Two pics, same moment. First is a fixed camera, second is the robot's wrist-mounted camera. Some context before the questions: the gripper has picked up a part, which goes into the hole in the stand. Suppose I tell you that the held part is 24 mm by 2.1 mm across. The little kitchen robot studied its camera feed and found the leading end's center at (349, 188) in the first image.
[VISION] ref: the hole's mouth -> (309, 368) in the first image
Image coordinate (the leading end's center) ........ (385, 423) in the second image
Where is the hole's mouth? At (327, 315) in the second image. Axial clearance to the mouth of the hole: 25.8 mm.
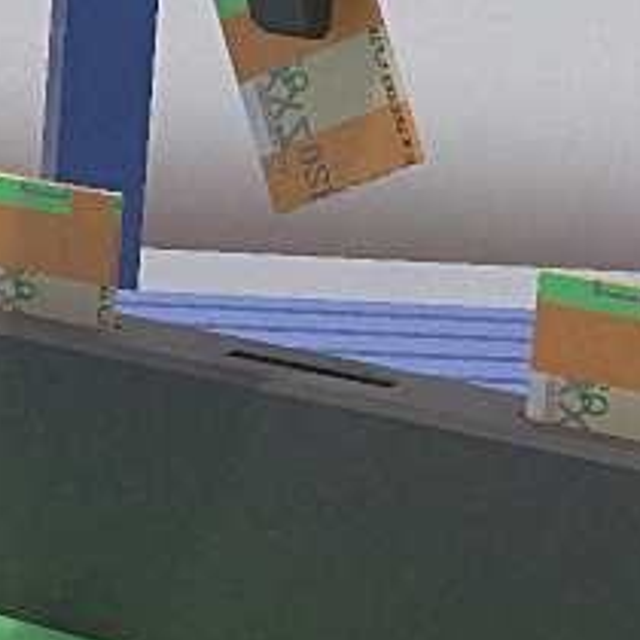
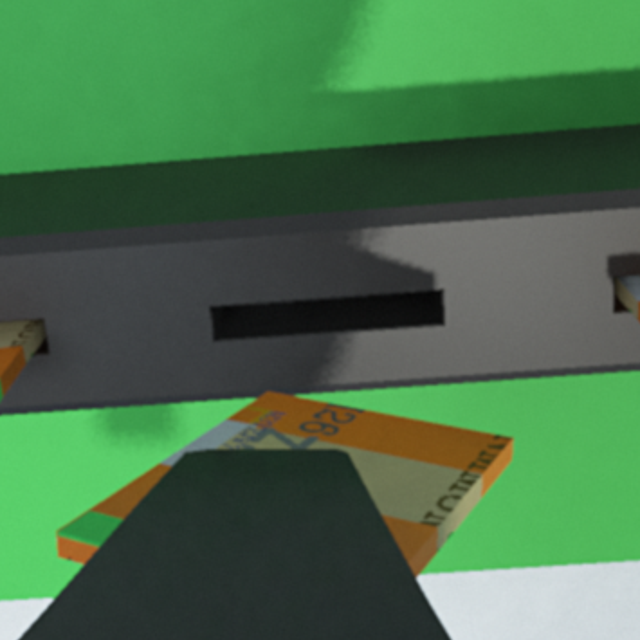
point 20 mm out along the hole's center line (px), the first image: (321, 224)
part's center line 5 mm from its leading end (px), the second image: (362, 442)
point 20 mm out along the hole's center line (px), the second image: (328, 381)
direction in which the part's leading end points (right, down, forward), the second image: [0.45, -0.28, 0.85]
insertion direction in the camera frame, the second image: [0.01, -0.33, 0.94]
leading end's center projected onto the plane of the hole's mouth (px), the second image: (372, 330)
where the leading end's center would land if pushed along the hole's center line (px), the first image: (333, 377)
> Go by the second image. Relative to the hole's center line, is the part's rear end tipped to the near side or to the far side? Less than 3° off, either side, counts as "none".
near side
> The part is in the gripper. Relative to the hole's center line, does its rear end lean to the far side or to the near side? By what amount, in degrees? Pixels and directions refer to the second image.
4° to the near side
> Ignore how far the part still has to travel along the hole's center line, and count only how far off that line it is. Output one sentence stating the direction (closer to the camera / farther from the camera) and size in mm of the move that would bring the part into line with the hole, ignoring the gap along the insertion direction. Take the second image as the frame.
Move it 2.2 mm closer to the camera.
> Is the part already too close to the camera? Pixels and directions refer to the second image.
No
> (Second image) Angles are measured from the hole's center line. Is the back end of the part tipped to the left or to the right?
left
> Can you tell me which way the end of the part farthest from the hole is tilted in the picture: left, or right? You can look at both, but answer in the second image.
Left
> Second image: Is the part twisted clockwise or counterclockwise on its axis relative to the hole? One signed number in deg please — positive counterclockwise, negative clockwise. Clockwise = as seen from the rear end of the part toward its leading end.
-5
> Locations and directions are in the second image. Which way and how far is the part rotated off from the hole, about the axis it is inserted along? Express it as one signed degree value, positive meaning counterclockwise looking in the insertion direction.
-5°
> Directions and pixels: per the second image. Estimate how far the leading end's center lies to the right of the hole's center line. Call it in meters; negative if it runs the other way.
0.0049
